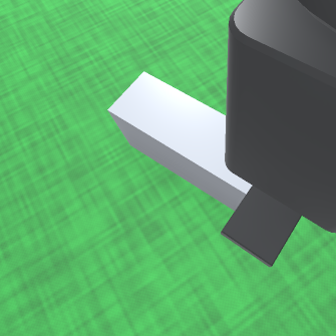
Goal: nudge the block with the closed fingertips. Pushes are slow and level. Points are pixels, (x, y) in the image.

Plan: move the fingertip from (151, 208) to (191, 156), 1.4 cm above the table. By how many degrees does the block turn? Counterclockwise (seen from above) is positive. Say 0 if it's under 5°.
0

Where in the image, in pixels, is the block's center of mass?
(193, 145)

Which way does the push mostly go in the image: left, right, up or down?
up
